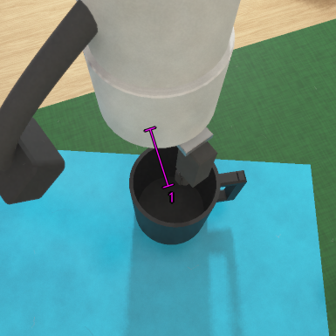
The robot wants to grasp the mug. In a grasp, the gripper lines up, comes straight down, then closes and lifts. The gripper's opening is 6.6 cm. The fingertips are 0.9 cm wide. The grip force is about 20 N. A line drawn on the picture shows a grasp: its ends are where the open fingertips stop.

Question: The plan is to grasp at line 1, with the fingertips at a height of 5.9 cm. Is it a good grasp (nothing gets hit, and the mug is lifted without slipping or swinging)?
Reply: Yes
